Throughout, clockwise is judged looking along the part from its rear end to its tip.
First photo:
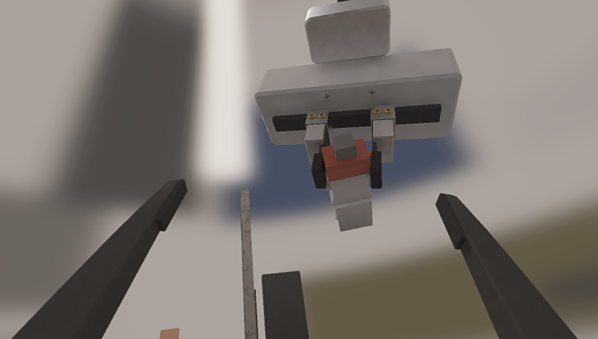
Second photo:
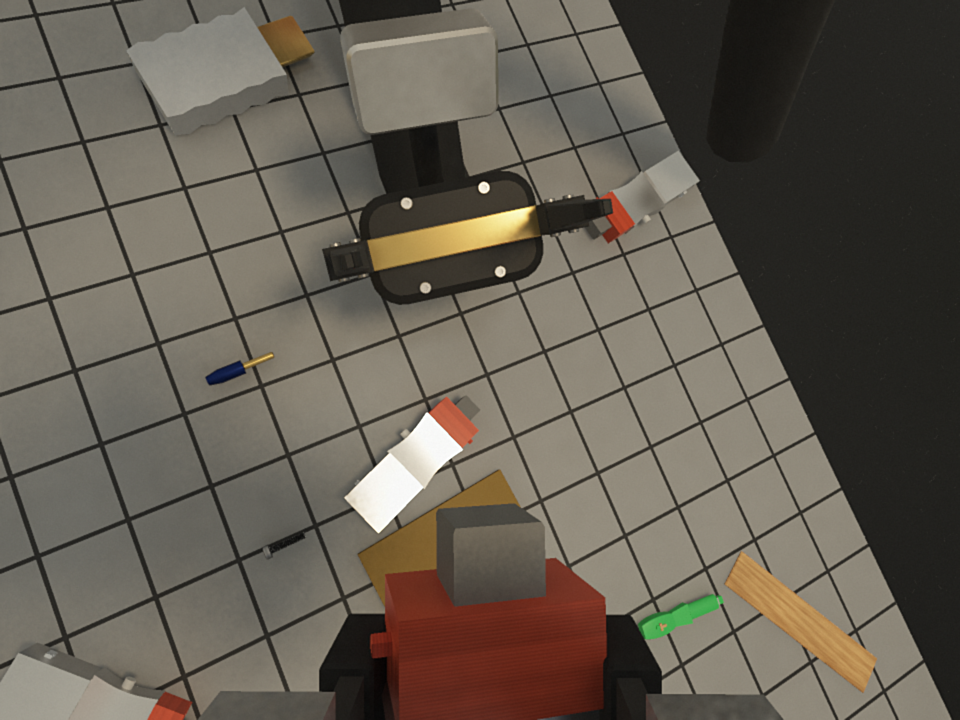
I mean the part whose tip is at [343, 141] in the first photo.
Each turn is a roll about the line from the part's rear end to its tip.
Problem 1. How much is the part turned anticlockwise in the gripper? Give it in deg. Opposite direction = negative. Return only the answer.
-15
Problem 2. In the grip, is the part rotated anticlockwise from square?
no
